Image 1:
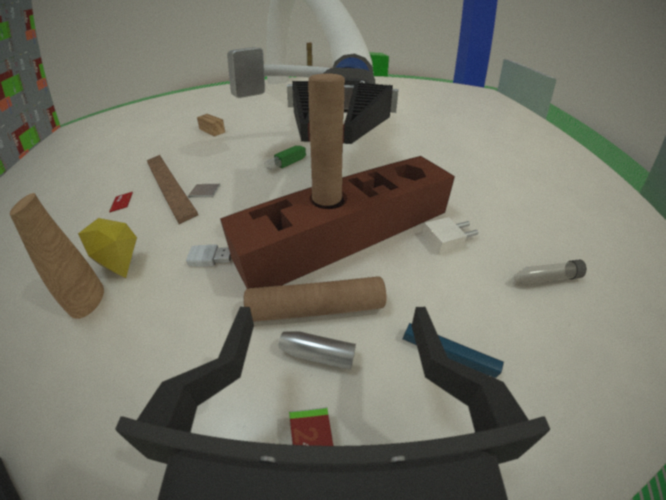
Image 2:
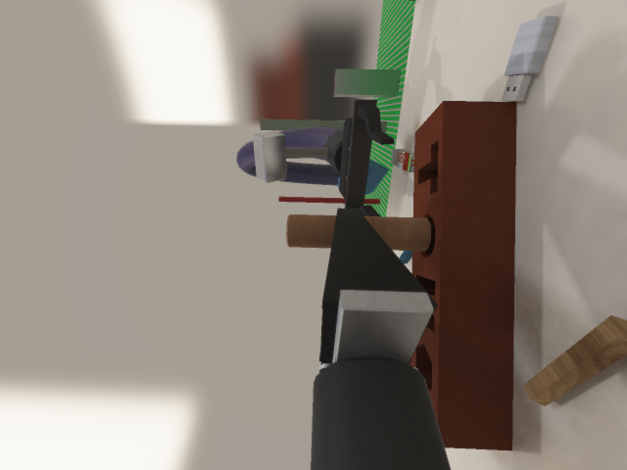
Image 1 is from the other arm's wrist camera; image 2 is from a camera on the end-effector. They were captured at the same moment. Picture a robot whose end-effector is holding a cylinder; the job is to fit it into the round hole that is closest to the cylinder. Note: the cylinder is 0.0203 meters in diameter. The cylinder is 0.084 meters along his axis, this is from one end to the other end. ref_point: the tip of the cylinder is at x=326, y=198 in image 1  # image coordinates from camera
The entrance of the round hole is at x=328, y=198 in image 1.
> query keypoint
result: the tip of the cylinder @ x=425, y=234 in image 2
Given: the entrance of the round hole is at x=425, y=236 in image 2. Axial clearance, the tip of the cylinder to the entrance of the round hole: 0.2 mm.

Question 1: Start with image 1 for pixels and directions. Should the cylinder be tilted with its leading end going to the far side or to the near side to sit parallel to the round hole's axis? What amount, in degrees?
0 degrees
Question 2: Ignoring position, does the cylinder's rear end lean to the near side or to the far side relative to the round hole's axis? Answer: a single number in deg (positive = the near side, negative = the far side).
0
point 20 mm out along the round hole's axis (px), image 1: x=328, y=173
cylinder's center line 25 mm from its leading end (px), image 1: x=326, y=166
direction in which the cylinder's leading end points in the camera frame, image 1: [-0.01, 0.72, 0.70]
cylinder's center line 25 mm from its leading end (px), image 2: x=384, y=233
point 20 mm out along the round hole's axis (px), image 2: x=392, y=235
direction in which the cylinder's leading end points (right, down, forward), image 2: [1.00, 0.03, -0.02]
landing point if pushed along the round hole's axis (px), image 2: x=426, y=234
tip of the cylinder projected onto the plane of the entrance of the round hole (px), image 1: x=326, y=198
